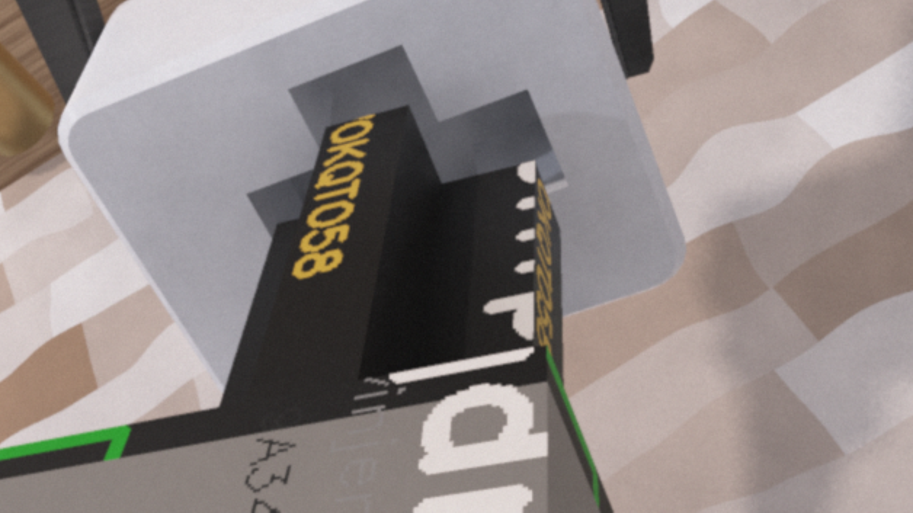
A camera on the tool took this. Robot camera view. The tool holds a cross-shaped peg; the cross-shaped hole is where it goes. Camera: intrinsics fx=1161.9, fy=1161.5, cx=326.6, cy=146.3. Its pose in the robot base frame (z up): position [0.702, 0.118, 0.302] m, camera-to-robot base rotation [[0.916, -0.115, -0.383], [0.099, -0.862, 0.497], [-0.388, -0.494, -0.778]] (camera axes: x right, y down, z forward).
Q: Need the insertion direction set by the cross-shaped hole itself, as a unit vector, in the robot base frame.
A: [-0.23, 0.87, -0.43]
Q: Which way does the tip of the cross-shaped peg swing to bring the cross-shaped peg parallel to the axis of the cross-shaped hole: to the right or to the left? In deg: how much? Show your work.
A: Tip at [416, 221]
30 mm back along its center line: [391, 388]
If it were straight, that would be at [423, 381]
The difference has a component of 32.8 px to the left
At about 9.45 px/mm, that's 32.8 / 9.45 = 3.5 mm
Its back end leans asin(3.5 / 30) = 7° that way, so its tip points to the right
=> Left, 7°
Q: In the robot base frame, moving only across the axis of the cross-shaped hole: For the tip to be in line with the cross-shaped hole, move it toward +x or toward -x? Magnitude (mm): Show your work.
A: Move to the right ≈ -1.2 mm, along [0.94, 0.10, -0.31]
Move away from the viewer ≈ -1.8 mm, along [-0.23, -0.48, -0.84]
x: -1.2 × 0.94 + -1.8 × -0.23 = -0.7 mm
=> -x, 0.7 mm
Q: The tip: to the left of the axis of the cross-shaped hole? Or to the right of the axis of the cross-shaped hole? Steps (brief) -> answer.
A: Tip at [416, 221], cross-shaped hole at [405, 190]
Gap along the axis ≈ 4.7 mm
Pushed straight in, it lands at [415, 201]
Its miss has a component of 9.5 px to the right
Scale that way ≈ 7.66 px/mm
Offset = 9.5 / 7.66 = 1.2 mm
=> Right
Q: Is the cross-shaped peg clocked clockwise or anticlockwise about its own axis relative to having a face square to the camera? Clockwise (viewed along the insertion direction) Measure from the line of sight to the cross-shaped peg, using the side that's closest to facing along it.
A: Anticlockwise
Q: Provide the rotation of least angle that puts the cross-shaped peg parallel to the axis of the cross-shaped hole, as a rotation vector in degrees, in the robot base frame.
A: [-1, 3, 6]
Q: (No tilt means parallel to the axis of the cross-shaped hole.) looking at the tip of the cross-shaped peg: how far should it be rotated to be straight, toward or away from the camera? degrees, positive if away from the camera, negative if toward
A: +2°
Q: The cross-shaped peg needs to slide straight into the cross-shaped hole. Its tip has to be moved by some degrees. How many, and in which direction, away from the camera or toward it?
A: 2 degrees, away from the camera.
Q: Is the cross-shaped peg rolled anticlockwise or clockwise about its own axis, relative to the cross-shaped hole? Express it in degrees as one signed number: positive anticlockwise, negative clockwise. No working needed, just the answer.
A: -3
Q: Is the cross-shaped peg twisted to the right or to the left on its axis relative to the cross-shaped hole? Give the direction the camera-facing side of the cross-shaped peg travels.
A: Right
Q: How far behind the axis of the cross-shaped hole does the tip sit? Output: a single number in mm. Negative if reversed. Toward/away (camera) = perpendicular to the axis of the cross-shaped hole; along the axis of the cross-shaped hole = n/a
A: +1.8
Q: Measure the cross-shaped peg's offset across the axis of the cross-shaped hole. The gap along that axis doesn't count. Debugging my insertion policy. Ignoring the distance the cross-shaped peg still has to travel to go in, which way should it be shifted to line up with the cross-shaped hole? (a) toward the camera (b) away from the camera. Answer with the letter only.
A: a
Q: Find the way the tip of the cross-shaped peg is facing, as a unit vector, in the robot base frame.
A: [-0.11, 0.89, -0.44]
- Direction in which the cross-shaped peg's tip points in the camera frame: [0.15, -0.54, 0.83]
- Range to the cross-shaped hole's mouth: 15.2 cm
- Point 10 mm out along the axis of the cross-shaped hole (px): [407, 233]
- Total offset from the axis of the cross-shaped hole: 2.2 mm
